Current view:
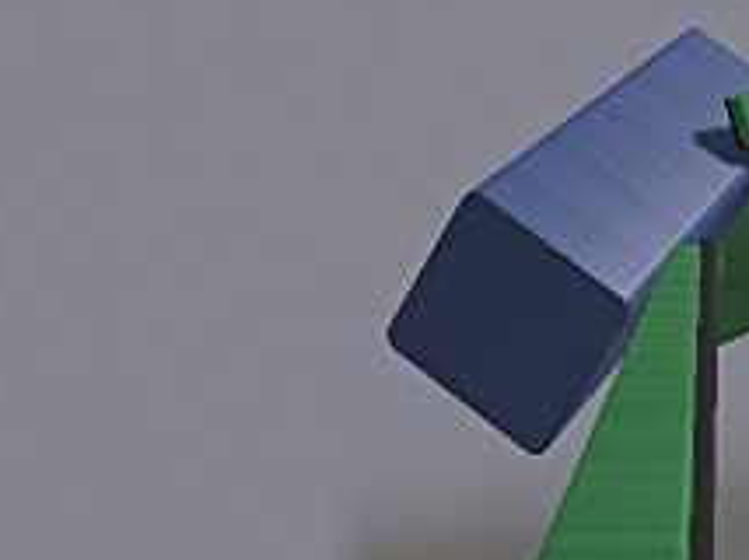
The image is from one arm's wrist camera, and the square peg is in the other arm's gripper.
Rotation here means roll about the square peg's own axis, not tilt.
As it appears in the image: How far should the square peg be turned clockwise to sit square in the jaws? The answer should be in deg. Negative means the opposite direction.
+29

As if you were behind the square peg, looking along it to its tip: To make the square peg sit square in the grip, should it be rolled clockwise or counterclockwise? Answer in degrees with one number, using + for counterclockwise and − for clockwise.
+29

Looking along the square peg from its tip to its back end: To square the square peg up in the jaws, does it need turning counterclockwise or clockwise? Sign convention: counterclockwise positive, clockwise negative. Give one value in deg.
-29
